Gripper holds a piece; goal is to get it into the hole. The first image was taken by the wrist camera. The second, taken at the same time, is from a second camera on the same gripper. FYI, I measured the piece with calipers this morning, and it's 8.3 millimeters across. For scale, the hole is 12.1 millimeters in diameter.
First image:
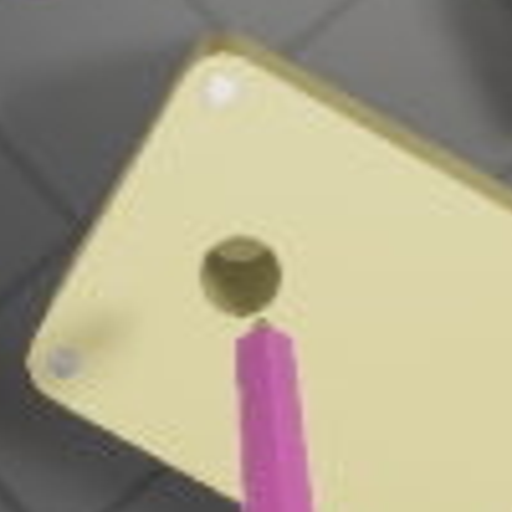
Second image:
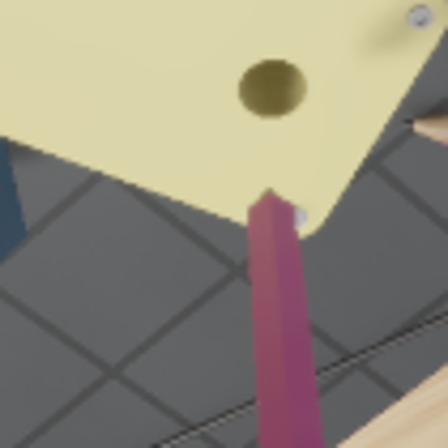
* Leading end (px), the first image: (261, 319)
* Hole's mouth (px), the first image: (240, 276)
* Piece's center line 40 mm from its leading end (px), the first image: (274, 470)
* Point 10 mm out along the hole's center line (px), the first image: (240, 290)
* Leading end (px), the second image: (269, 189)
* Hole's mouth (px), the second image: (272, 89)
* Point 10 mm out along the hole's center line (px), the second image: (277, 121)
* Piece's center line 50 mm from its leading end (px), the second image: (283, 354)
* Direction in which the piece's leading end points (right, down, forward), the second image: [-0.06, -0.28, 0.96]
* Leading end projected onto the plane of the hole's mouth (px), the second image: (257, 91)
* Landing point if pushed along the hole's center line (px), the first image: (258, 276)
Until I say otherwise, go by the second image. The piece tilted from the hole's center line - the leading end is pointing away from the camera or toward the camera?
Away
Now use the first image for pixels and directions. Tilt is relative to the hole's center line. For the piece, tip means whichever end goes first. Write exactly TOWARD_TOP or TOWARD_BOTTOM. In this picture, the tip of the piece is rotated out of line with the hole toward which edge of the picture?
TOWARD_TOP
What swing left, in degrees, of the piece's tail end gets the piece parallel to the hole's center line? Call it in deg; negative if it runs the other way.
1
